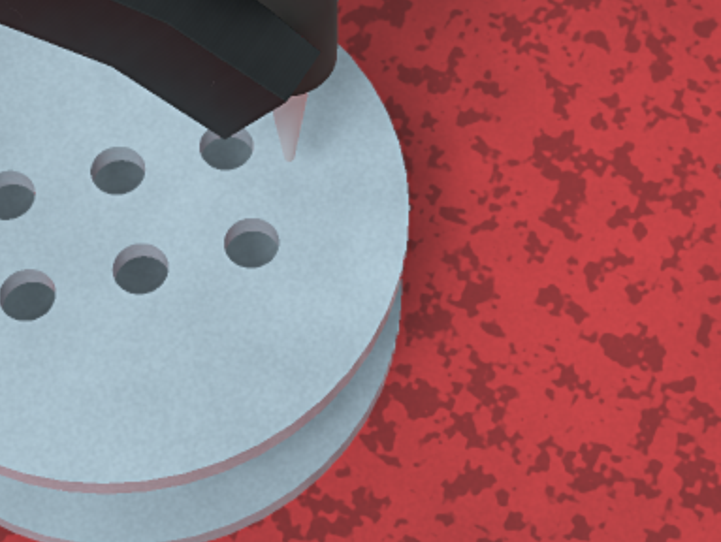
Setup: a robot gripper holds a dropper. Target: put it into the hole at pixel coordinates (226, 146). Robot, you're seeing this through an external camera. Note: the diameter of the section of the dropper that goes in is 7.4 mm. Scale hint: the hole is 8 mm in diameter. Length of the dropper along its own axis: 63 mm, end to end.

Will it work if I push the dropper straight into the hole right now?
Not yet. Move the dropper 9.0 mm to the left and 9.0 mm further from the camera. Then guide it straight in.
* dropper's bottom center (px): (289, 157)
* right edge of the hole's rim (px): (253, 144)
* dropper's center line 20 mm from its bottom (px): (287, 87)
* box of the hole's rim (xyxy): [199, 122, 253, 170]
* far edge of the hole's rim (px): (225, 122)
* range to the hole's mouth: 30.3 cm
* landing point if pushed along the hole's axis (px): (290, 197)
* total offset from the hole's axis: 12.7 mm
